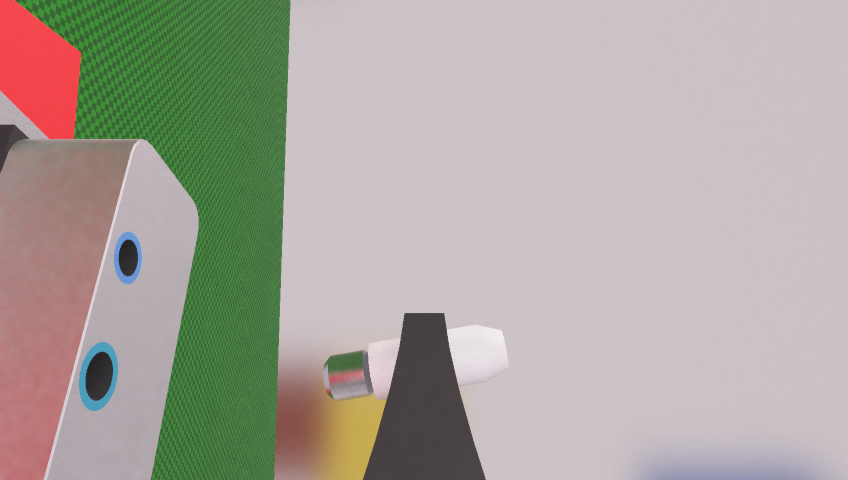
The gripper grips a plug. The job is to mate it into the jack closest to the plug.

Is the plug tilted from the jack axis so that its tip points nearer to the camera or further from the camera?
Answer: Further
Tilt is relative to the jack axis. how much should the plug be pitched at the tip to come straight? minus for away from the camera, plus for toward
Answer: +5°
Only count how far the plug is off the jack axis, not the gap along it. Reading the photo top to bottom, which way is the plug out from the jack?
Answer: Toward the bottom
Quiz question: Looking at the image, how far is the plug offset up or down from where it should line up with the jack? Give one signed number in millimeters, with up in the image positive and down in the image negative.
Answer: -1.0 mm
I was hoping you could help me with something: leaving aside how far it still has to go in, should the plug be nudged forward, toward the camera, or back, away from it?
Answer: back
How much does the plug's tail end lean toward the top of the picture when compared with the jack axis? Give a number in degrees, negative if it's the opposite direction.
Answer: 9
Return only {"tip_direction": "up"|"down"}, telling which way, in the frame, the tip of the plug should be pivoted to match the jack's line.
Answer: {"tip_direction": "up"}
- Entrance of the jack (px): (99, 376)
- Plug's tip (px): (327, 379)
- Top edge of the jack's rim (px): (102, 351)
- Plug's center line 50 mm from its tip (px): (497, 350)
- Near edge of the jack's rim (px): (85, 375)
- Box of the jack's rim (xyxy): [85, 351, 112, 400]
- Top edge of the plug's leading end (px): (325, 363)
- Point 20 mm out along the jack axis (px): (167, 376)
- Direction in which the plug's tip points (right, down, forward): [-0.98, 0.18, 0.04]
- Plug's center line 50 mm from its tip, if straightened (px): (499, 379)
